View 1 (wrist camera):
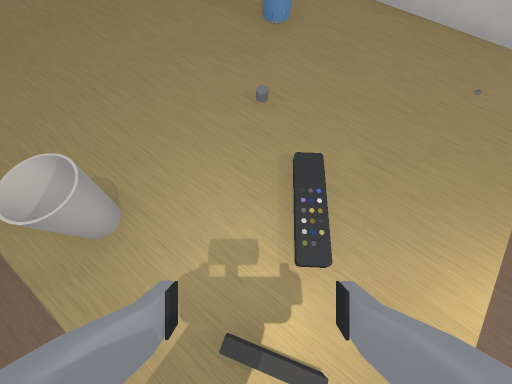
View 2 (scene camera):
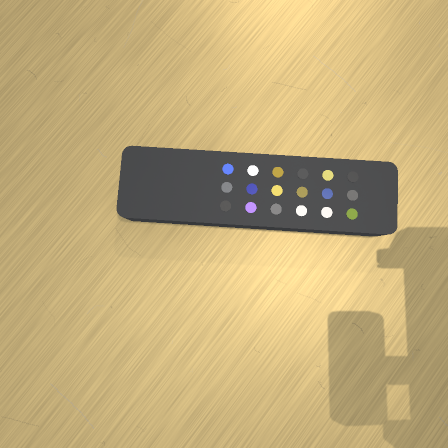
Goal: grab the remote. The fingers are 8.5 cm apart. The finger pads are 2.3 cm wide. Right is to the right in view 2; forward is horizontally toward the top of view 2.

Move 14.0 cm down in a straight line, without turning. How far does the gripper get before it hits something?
All the way
